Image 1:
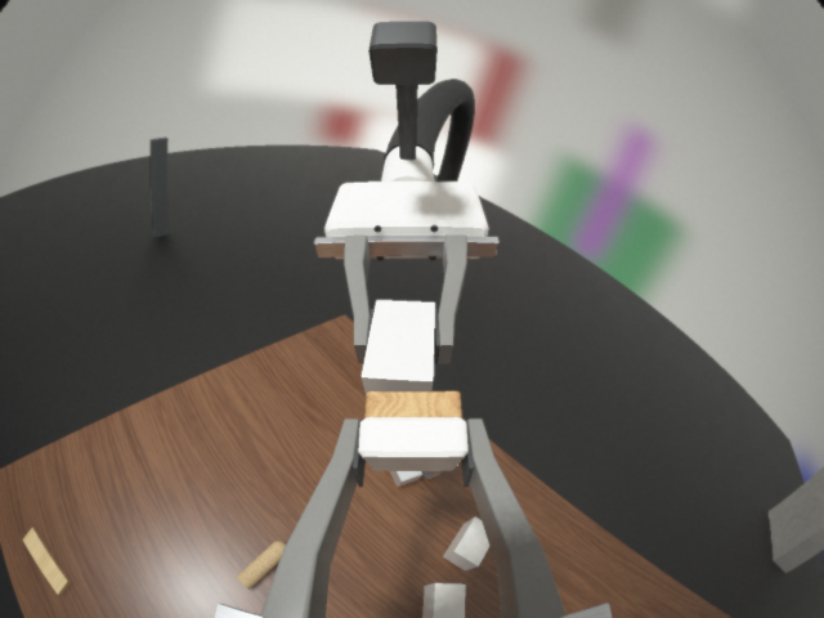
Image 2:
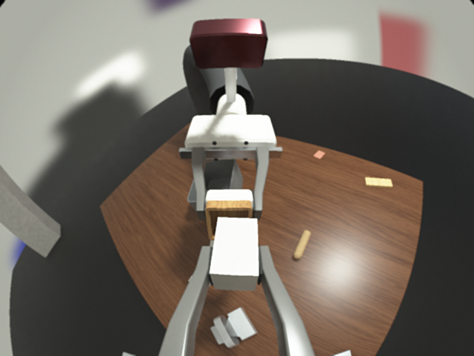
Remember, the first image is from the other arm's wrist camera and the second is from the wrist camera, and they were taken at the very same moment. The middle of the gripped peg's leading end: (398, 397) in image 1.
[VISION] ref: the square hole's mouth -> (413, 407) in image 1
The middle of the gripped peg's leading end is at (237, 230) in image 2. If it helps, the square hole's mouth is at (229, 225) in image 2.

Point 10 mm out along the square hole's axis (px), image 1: (413, 385)
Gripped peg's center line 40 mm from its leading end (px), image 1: (405, 326)
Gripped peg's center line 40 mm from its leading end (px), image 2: (234, 278)
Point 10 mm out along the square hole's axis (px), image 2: (228, 234)
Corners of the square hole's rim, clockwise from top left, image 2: (209, 210), (248, 210), (247, 238), (212, 238)
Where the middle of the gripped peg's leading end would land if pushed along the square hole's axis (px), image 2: (237, 225)
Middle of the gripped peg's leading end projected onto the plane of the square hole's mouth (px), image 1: (397, 408)

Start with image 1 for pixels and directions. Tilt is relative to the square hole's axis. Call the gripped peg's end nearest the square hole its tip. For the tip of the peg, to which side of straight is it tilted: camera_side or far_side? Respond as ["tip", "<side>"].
["tip", "camera_side"]

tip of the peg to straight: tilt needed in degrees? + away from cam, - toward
+8°

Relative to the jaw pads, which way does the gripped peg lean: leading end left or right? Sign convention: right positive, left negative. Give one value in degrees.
-4

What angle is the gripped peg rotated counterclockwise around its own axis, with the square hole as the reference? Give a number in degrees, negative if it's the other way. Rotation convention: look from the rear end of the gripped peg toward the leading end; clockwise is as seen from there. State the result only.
0

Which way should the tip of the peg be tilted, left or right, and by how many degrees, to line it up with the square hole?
Right, 4 degrees

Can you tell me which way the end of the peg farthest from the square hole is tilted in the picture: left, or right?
Right

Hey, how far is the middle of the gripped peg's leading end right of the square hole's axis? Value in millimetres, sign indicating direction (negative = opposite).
-6

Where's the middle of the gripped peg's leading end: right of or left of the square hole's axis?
Left
